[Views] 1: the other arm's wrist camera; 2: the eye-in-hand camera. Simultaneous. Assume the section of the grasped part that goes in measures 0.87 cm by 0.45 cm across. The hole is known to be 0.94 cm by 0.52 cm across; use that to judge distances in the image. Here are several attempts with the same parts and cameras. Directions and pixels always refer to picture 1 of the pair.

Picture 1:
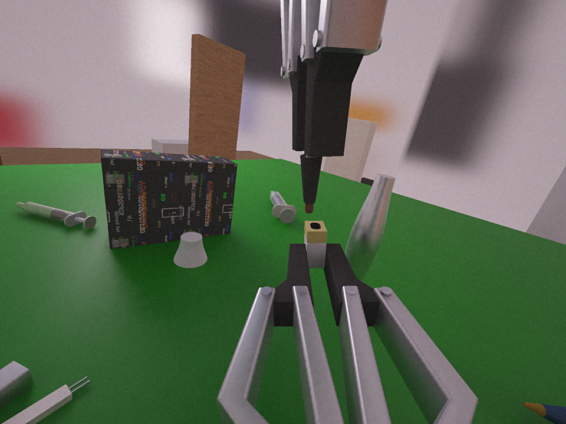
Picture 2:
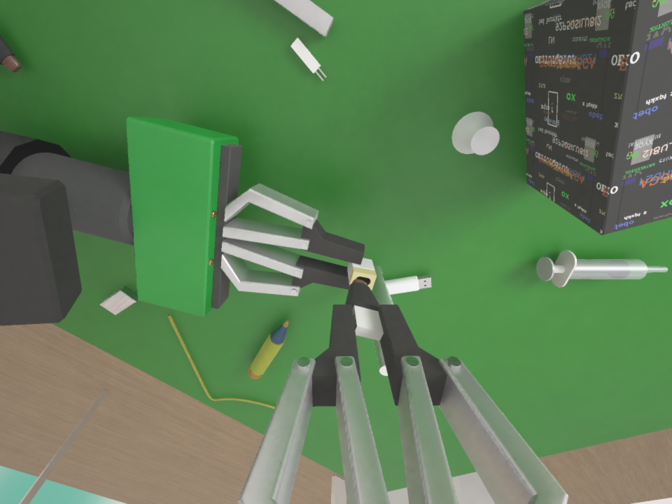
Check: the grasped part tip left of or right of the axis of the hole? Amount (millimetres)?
Left, 4 mm
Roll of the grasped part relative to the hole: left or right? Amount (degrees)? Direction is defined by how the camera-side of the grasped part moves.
Left, 4.7°
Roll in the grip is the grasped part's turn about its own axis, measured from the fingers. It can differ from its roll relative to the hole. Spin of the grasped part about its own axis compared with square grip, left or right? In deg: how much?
Left, 16.7°
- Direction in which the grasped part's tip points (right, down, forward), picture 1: [0.00, 0.94, 0.35]

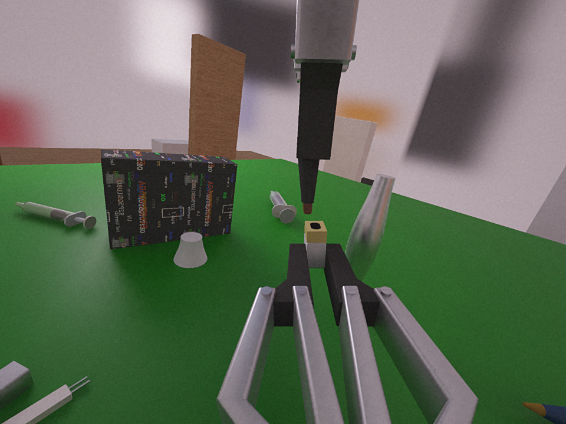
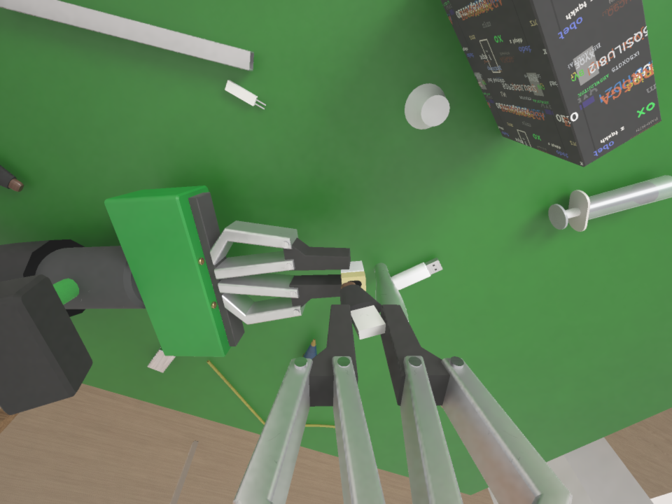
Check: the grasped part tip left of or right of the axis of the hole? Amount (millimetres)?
Left, 5 mm
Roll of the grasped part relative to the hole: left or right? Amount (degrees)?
Right, 3.3°
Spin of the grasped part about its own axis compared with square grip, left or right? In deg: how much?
Right, 8.9°
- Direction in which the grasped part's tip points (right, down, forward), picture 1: [-0.01, 0.99, 0.16]
